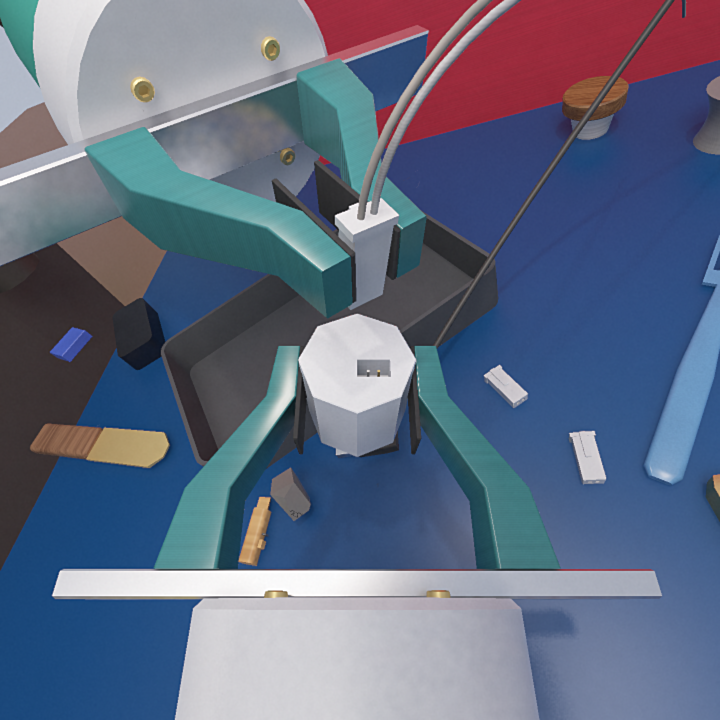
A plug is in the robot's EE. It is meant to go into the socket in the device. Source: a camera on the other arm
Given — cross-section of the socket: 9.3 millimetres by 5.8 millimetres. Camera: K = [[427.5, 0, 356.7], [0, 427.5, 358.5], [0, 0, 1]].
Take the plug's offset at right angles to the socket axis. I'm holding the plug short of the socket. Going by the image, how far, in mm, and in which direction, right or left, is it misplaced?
4.1 mm, left
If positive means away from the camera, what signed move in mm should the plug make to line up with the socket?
-3.7 mm
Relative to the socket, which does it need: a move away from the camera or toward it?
toward
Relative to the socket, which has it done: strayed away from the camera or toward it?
away
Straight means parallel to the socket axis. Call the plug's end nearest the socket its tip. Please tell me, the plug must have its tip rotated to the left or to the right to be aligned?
To the right.
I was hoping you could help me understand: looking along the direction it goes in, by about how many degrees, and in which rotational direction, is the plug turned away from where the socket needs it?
34° counterclockwise
